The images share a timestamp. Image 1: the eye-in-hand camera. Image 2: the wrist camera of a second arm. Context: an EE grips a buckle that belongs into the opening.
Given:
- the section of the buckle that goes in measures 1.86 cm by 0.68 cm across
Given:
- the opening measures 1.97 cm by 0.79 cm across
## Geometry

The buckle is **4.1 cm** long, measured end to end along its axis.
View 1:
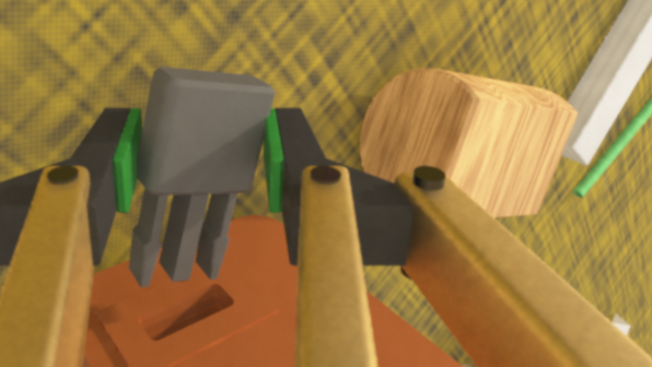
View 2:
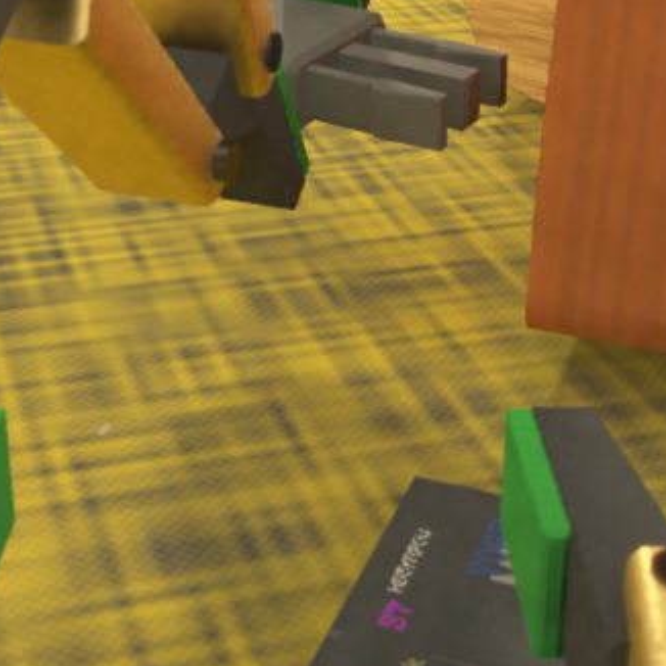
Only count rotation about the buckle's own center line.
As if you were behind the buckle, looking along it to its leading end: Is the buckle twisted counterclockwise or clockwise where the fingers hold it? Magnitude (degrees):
29.5 deg counterclockwise
